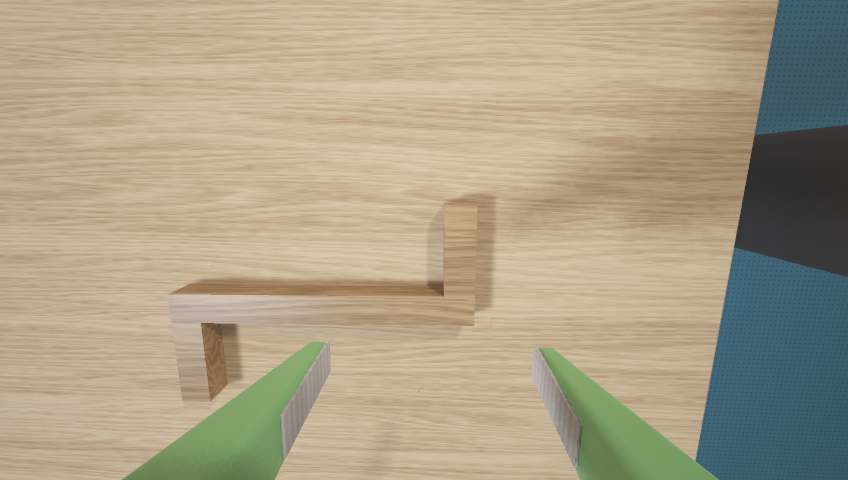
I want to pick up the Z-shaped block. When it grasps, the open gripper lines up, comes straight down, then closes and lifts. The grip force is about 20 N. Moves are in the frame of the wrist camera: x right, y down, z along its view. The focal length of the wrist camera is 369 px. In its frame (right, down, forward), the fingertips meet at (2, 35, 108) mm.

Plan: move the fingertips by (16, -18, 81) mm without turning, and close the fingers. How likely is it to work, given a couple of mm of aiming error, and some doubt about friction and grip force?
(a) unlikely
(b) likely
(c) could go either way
a

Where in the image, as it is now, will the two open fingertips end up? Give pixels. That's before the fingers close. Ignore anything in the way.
(402, 271) and (518, 273)

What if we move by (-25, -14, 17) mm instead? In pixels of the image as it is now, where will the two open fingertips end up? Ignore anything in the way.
(271, 297) and (444, 301)

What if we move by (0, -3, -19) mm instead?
(310, 369) and (556, 376)

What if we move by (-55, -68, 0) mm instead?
(143, 122) and (343, 125)

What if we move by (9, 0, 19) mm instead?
(370, 338) and (542, 342)

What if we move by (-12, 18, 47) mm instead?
(331, 362) and (471, 366)

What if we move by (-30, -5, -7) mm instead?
(212, 343) and (428, 349)

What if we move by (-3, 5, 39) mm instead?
(346, 337) and (495, 341)
